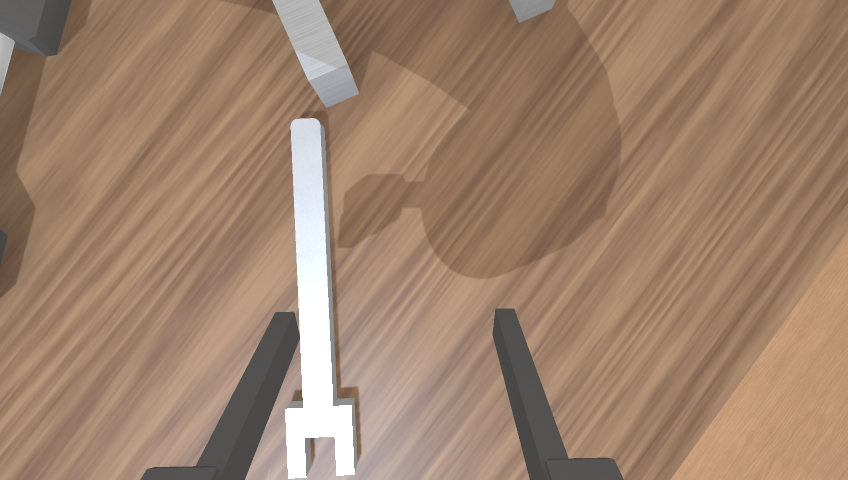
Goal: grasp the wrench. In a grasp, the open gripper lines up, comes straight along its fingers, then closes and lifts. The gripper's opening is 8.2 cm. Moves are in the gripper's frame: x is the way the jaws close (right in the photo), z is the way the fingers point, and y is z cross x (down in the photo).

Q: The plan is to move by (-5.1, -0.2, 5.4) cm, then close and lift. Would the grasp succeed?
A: Yes

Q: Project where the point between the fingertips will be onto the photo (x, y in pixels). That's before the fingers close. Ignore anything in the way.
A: (308, 252)

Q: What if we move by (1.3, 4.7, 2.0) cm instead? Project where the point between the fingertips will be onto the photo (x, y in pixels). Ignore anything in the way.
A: (425, 361)
